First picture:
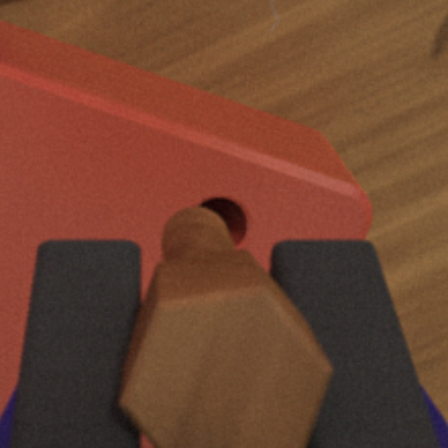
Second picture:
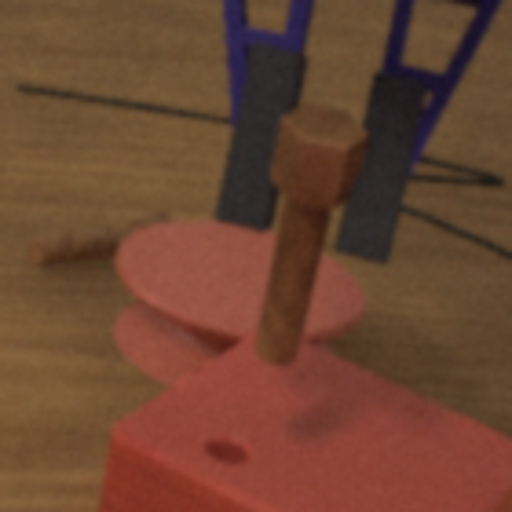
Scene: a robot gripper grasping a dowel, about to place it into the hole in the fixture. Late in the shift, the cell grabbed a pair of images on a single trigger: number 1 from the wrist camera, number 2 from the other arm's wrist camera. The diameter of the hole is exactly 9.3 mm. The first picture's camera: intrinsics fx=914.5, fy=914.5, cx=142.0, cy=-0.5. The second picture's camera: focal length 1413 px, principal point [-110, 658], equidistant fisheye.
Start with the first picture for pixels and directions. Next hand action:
Swing the dowel's rear end 11° to the far side, pivoting on its tip. Shift the dowel 3.6 mm right and 10.9 mm to the far side. Then slide it straight in.
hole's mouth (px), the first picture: [218, 227]
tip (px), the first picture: [195, 241]
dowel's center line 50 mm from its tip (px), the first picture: [226, 385]
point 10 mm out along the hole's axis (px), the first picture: [224, 252]
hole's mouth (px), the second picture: [228, 449]
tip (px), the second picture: [275, 351]
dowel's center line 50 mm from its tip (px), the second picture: [324, 127]
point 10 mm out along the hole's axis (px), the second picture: [237, 408]
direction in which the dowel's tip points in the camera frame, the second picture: [0.01, 0.61, 0.79]
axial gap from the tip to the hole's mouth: 30.3 mm
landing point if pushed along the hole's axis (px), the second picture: [245, 481]
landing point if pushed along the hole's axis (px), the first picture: [184, 165]
